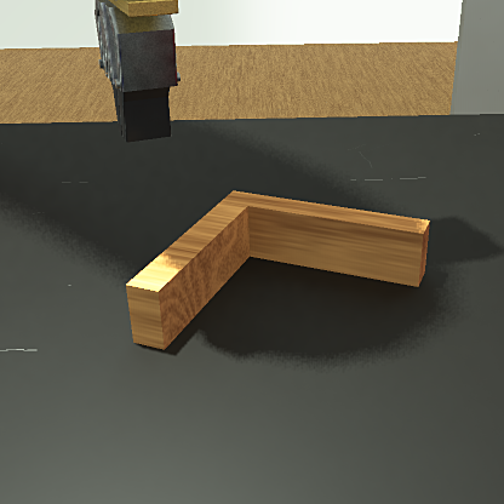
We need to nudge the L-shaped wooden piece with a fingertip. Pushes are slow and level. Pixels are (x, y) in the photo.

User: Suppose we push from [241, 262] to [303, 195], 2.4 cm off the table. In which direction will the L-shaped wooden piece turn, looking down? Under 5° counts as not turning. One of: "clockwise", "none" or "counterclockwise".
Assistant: none
